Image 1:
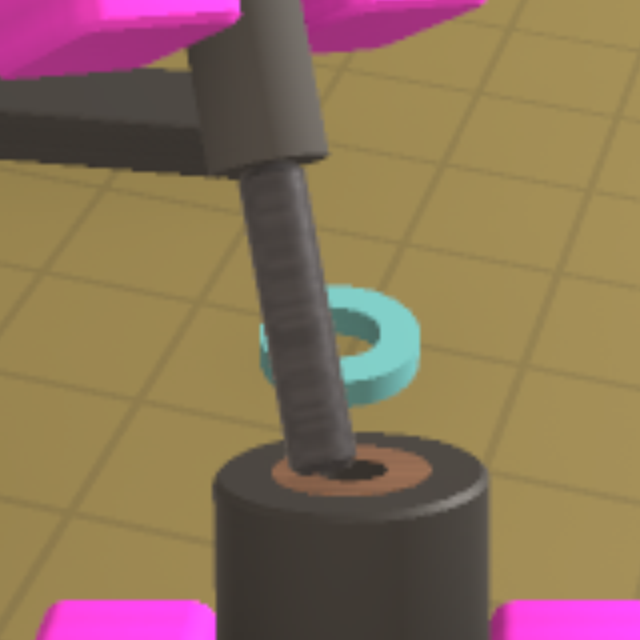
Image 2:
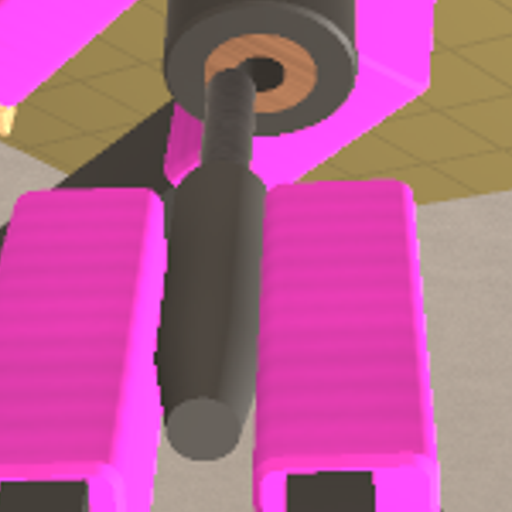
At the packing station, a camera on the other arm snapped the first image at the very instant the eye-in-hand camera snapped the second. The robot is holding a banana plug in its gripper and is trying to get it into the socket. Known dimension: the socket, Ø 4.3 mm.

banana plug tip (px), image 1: [325, 472]
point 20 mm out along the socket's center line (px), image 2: [254, 271]
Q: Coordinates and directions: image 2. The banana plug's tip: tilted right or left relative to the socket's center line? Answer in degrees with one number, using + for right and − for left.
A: 1
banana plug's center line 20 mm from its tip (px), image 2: [220, 218]
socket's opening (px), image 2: [260, 73]
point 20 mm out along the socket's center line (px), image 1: [347, 133]
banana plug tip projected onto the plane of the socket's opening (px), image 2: [232, 81]
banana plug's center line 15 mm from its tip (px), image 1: [278, 216]
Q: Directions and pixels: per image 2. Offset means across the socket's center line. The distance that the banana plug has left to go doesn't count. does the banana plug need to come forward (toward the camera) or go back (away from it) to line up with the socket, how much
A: forward, 1.0 mm
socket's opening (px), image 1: [351, 470]
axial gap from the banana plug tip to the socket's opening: 0.6 mm
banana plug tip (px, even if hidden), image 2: [231, 86]
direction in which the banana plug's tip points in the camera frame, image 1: [0.19, 0.98, -0.11]
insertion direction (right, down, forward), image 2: [0.00, -0.60, 0.80]
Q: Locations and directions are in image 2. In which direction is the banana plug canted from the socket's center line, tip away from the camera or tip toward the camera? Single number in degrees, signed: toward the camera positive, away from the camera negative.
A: -19
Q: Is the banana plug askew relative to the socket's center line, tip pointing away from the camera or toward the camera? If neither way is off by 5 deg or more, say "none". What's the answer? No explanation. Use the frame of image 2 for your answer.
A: away
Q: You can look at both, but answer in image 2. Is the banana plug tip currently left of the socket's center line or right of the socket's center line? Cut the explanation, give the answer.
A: left
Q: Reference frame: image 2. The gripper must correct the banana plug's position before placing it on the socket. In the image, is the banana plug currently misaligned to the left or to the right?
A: To the left
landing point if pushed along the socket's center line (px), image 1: [325, 482]
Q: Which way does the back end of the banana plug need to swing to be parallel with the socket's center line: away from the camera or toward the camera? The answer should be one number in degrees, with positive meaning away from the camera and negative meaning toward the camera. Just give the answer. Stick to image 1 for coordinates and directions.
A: -16
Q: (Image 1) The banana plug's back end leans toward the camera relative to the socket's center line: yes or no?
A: no
